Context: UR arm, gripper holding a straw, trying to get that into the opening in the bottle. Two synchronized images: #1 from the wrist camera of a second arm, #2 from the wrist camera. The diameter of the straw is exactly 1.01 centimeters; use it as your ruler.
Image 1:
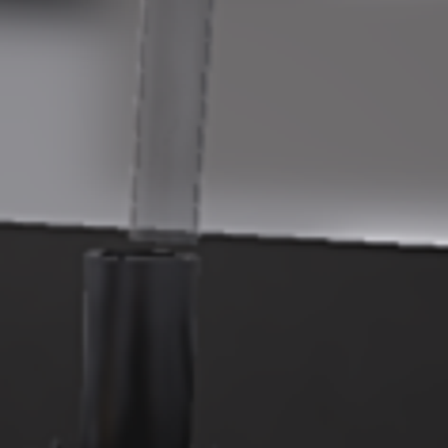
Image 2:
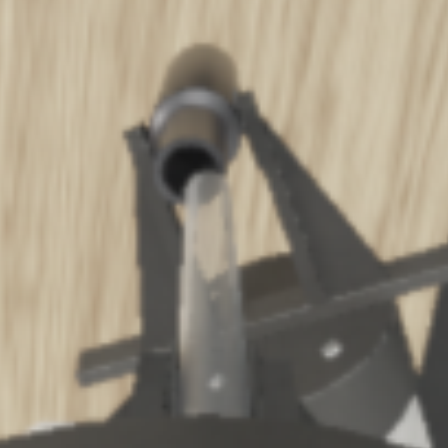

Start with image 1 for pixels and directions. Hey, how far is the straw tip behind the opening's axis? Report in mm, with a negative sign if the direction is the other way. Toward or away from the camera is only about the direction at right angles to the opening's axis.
-5.2

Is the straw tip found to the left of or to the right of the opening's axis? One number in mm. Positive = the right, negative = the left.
+3.0
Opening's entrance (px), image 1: (142, 254)
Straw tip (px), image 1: (162, 240)
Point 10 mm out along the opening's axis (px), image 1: (144, 187)
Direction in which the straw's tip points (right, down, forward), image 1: [-0.06, 0.98, 0.18]
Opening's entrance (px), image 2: (190, 172)
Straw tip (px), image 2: (209, 192)
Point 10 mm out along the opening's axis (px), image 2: (188, 185)
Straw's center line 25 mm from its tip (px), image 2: (209, 229)
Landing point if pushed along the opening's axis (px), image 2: (209, 188)
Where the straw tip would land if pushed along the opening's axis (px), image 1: (162, 258)
